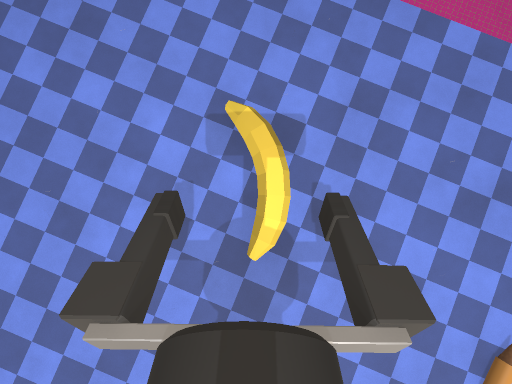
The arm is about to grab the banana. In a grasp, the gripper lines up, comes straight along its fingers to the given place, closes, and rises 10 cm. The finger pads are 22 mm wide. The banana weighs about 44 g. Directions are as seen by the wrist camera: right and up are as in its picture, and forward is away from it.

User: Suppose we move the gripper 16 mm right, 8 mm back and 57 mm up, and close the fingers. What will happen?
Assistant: The fingers miss it, and close on air.

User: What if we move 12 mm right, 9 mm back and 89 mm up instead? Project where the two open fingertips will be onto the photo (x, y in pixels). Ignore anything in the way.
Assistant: (196, 65) and (344, 67)
